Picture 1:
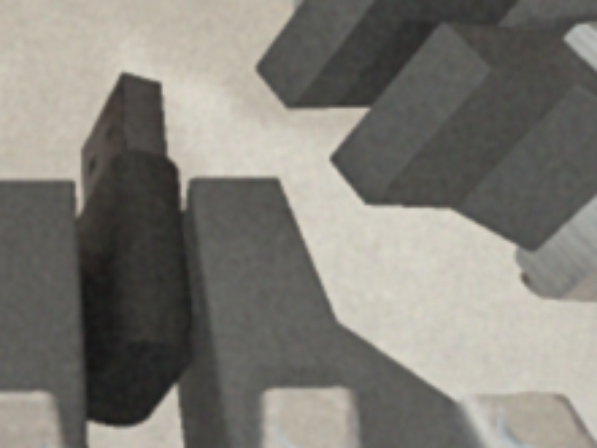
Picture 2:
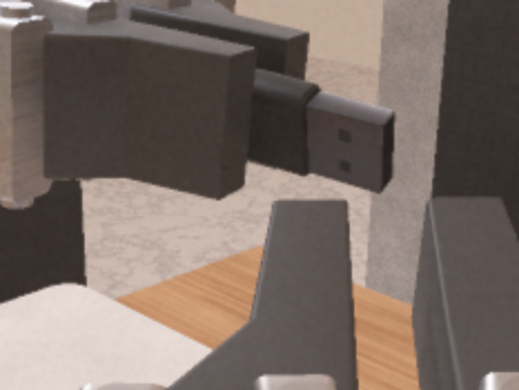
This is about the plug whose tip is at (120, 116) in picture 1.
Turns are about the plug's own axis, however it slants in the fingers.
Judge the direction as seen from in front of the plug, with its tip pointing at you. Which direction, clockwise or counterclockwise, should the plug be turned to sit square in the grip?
clockwise
